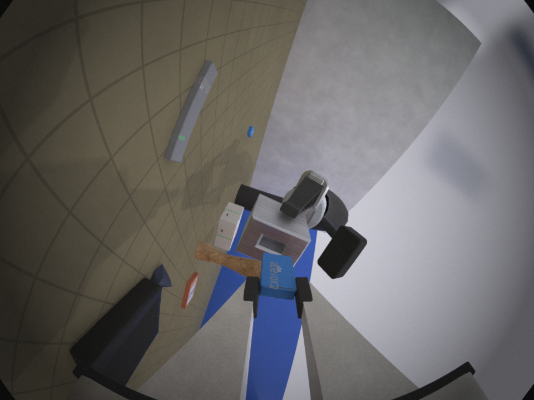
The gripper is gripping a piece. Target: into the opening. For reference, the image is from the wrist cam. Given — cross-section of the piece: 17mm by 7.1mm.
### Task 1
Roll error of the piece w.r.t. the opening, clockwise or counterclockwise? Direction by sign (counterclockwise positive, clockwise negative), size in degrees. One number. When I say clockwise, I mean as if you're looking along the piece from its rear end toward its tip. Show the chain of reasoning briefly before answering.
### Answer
Across its tip, its midline runs from (263, 256) to (288, 261)
Matched to the opening, that would run from (264, 254) to (287, 263)
So it's rolled about 14° counterclockwise
Answer: +14
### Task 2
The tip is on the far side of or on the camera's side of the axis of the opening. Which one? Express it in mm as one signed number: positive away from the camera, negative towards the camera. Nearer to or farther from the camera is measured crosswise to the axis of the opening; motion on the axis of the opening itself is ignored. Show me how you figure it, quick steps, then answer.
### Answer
Tip at (276, 258), opening at (272, 246)
Gap along the axis ≈ 26.2 mm
Pushed straight in, it lands at (277, 237)
Its miss has a component of 9.1 px towards the camera
Scale that way ≈ 1.16 px/mm
Offset = 9.1 / 1.16 = 7.8 mm
Answer: -7.8
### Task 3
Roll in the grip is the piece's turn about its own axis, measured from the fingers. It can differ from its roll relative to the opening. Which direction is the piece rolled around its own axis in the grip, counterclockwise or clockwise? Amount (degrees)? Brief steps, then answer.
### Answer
Across its tip, its midline runs from (263, 256) to (288, 261)
Square in the fingers, that would run from (263, 258) to (289, 259)
So it's rolled about 10° clockwise
Answer: Clockwise, 10°
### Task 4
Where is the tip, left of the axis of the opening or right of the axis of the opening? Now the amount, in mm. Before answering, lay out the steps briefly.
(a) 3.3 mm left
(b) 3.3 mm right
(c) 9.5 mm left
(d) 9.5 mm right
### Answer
Tip at (276, 258), opening at (272, 246)
Gap along the axis ≈ 26.2 mm
Pushed straight in, it lands at (277, 237)
Its miss has a component of 4.6 px right
Scale that way ≈ 1.38 px/mm
Offset = 4.6 / 1.38 = 3.3 mm
Answer: b
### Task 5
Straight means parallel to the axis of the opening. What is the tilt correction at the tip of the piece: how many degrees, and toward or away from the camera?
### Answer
6° toward the camera
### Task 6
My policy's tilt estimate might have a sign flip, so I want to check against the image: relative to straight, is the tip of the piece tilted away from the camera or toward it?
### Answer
The tip is tilted away from the camera.
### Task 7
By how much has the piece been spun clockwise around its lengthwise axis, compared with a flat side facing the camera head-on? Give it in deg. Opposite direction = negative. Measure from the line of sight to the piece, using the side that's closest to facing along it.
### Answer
+14
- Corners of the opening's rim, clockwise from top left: (263, 236), (286, 246), (281, 255), (258, 245)
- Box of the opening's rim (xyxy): [258, 236, 286, 255]
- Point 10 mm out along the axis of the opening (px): (271, 253)
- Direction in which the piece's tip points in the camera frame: [0.02, -0.23, 0.97]
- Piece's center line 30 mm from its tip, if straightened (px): (274, 294)
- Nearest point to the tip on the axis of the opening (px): (270, 268)
